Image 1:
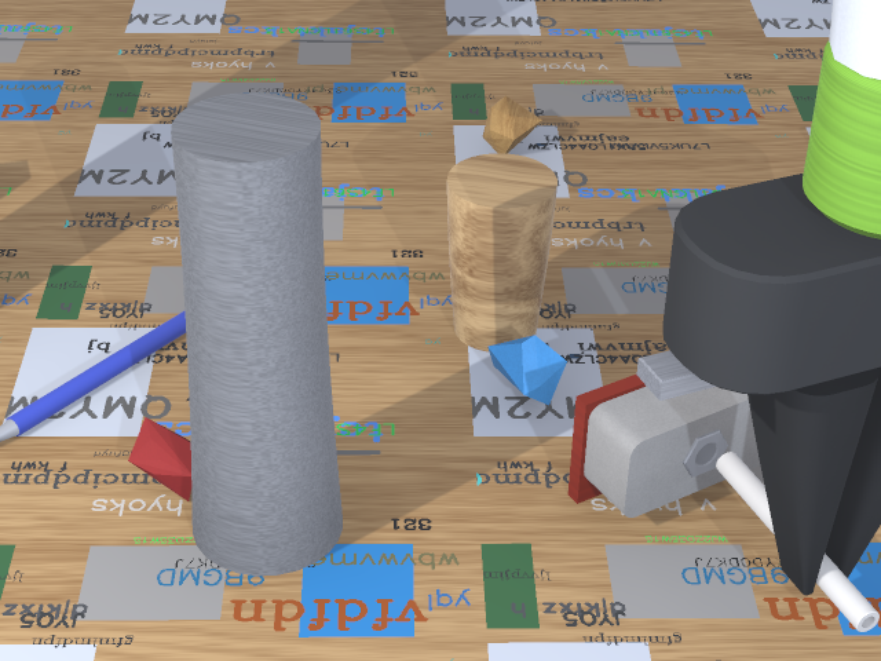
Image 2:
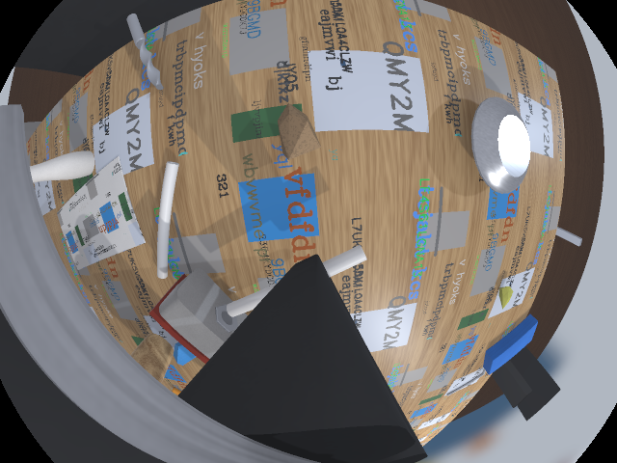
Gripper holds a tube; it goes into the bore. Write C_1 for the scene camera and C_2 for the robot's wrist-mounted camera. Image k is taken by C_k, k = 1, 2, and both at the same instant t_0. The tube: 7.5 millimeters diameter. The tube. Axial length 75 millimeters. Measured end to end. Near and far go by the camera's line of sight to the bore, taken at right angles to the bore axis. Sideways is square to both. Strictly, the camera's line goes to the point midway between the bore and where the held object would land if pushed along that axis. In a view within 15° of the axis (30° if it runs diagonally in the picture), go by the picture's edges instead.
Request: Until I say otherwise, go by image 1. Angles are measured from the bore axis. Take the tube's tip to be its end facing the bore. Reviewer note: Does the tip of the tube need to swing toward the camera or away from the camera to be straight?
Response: The tip needs to swing 5° toward the camera.
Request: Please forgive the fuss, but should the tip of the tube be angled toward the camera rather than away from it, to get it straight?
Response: Yes
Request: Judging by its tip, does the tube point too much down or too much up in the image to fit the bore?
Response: up
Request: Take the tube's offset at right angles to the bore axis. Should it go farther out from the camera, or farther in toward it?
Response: Farther in toward the camera, 2 mm.
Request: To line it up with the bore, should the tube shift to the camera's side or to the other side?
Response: the camera's side
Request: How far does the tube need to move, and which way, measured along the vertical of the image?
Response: 2 mm toward the bottom
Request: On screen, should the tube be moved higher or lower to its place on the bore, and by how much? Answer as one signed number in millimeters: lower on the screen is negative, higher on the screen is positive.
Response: -2 mm
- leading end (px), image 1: [726, 461]
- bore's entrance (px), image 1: [706, 454]
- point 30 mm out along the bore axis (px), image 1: [770, 510]
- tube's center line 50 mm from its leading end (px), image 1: [818, 565]
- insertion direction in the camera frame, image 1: [-0.52, -0.50, 0.69]
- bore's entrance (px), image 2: [227, 317]
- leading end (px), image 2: [230, 310]
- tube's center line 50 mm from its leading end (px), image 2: [314, 274]
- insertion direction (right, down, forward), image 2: [-0.82, 0.55, 0.16]
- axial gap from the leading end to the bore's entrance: 6 mm
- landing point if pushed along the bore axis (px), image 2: [223, 314]
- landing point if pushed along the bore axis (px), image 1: [714, 450]
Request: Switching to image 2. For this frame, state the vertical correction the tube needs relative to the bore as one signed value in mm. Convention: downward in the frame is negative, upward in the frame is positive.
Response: -2 mm
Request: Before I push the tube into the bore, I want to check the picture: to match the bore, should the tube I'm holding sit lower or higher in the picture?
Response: lower
